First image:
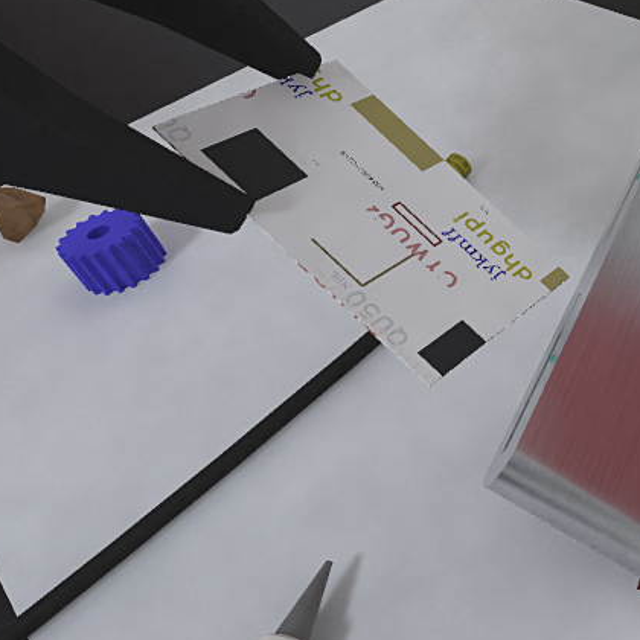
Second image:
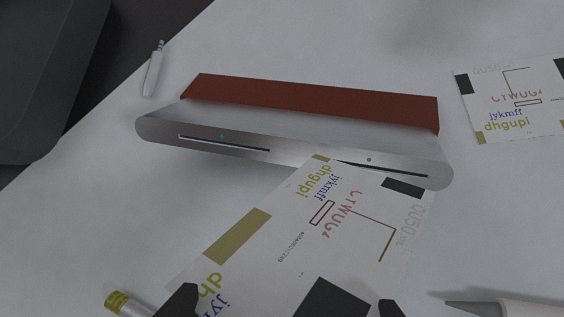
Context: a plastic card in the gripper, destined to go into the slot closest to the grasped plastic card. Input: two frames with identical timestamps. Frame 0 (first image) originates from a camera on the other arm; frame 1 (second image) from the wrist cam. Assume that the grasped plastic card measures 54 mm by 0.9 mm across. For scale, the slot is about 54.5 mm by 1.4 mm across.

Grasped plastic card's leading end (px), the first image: (506, 327)
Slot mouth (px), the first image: (545, 365)
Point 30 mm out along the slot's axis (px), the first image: (443, 299)
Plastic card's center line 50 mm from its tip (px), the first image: (357, 189)
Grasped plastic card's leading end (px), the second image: (369, 171)
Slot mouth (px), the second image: (367, 167)
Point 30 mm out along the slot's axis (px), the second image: (365, 200)
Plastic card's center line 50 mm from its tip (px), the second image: (311, 246)
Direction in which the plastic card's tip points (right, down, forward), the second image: [0.58, -0.45, 0.68]
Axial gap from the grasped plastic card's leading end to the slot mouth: 14.1 mm
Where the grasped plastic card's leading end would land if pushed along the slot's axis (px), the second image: (370, 158)
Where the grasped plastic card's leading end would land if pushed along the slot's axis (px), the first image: (553, 358)
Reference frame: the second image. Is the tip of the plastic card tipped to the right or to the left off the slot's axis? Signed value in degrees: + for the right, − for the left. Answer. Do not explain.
19
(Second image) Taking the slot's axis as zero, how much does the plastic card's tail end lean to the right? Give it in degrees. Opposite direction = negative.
-19
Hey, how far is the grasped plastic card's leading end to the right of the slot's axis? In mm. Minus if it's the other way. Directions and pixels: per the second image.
0.9
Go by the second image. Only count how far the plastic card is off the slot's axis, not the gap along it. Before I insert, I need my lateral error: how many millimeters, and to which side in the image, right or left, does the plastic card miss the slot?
0.9 mm, right
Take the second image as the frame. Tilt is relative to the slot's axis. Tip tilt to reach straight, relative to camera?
6° away from the camera.
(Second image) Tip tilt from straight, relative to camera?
6° toward the camera.
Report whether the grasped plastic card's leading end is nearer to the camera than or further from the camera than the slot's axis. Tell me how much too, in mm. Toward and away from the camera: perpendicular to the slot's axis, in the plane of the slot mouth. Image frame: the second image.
Nearer, 4.8 mm
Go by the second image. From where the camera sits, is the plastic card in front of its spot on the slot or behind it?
in front
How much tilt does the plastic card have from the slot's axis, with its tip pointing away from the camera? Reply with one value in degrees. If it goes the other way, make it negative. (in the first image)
-17
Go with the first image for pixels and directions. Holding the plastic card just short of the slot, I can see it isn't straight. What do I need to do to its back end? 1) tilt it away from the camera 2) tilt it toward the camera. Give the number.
2
